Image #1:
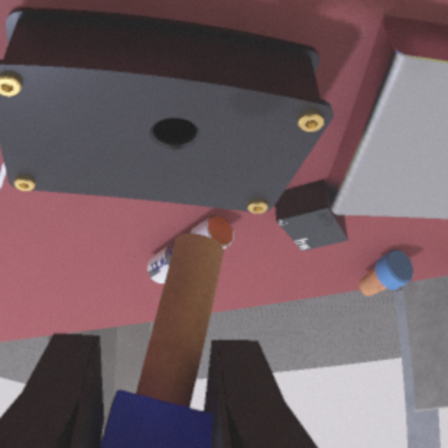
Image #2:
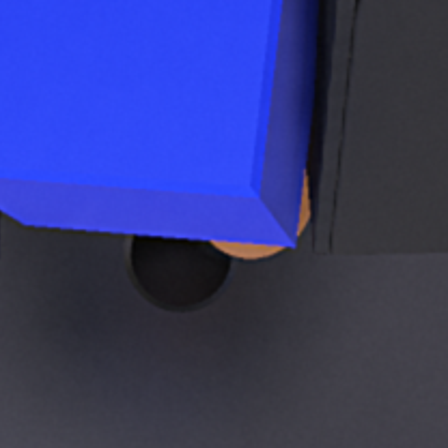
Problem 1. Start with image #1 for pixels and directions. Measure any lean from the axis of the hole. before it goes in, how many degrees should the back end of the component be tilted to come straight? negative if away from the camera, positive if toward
-1.6°
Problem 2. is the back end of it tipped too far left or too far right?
left
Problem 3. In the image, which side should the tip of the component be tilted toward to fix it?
Left
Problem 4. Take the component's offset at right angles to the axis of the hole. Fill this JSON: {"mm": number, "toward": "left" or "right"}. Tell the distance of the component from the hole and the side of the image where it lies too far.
{"mm": 6.0, "toward": "right"}
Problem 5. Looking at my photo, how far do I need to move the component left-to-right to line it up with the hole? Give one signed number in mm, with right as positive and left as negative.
-6.0 mm
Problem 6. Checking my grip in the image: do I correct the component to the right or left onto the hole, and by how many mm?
Left, 6.0 mm
